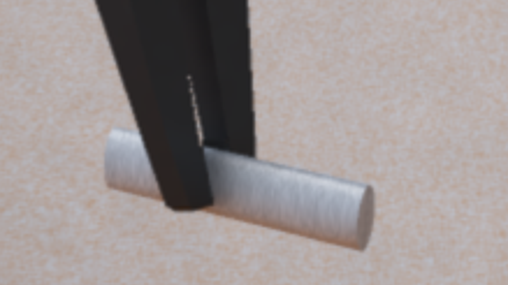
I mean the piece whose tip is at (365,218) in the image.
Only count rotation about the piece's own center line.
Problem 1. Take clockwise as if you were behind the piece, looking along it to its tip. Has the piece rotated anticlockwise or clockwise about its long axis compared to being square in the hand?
Anticlockwise
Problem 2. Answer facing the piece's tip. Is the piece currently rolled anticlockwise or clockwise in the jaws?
Clockwise
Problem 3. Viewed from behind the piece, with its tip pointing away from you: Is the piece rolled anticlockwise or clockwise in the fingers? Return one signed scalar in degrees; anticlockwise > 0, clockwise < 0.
11
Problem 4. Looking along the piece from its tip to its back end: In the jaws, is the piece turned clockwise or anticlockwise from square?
Clockwise
